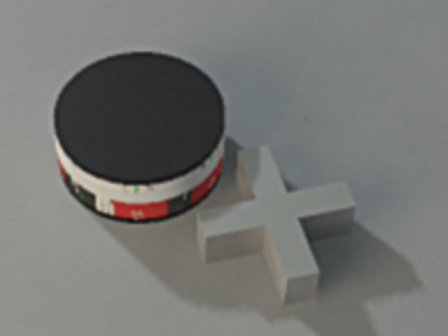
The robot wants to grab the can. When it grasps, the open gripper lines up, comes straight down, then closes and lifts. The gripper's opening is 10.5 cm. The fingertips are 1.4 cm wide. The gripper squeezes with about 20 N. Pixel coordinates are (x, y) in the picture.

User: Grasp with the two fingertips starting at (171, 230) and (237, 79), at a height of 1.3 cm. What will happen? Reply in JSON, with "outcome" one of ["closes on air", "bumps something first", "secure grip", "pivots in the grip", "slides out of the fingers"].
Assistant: {"outcome": "slides out of the fingers"}
